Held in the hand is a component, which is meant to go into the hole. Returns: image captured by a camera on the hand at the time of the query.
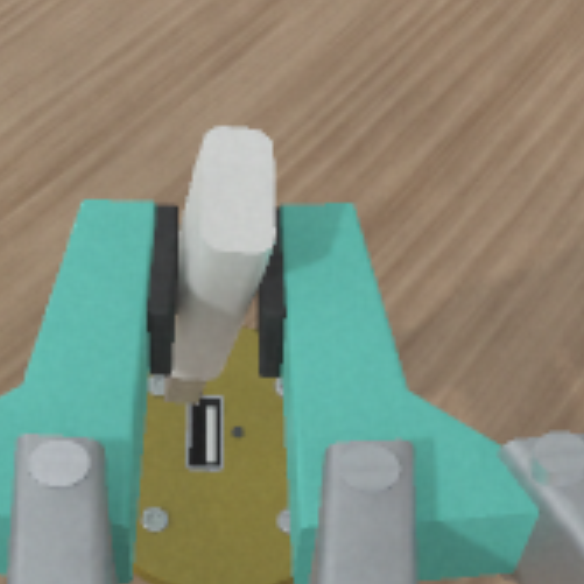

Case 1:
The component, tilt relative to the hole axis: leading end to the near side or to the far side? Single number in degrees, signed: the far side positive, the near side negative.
0
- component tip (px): [182, 361]
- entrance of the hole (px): [205, 432]
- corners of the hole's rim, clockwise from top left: [191, 397], [220, 398], [220, 467], [189, 467]
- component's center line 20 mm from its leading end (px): [202, 298]
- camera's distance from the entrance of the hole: 16.8 cm
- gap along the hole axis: 37.2 mm
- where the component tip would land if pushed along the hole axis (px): [187, 441]
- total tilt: 8 degrees
